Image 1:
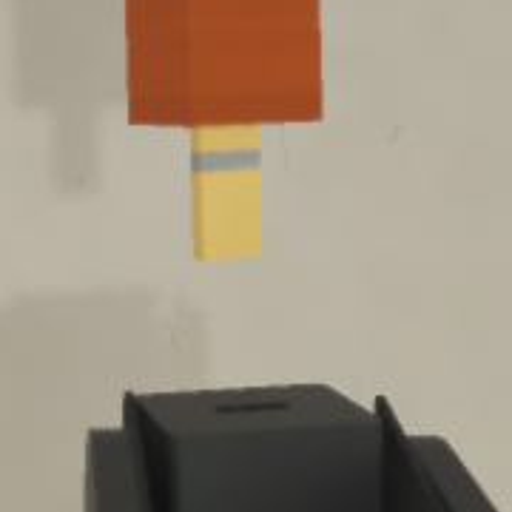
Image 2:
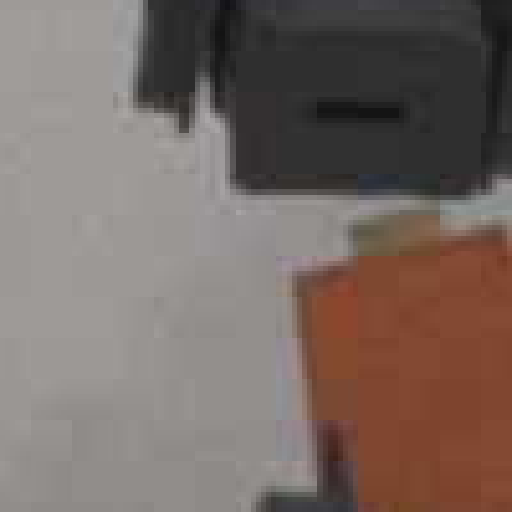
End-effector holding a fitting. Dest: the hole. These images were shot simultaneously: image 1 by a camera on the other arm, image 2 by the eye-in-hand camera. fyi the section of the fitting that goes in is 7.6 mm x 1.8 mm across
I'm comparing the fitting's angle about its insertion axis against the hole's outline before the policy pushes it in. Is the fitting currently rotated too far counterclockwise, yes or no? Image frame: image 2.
Yes.
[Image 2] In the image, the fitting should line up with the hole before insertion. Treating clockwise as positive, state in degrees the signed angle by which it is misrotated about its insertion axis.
-18°
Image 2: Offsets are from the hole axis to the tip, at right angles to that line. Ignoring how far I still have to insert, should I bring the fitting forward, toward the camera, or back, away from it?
I should bring it forward.
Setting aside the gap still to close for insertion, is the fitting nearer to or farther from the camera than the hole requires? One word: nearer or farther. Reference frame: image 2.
farther
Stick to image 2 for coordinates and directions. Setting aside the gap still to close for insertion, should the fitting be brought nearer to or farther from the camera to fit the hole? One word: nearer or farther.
nearer
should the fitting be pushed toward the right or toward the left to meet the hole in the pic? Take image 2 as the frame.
toward the left
